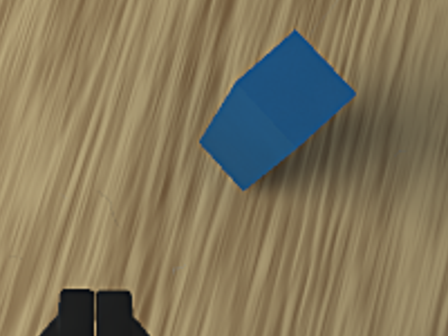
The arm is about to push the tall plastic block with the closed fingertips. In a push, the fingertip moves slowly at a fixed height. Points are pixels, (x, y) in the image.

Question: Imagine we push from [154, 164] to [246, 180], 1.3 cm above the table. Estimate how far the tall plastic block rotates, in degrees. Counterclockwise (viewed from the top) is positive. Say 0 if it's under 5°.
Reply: 28
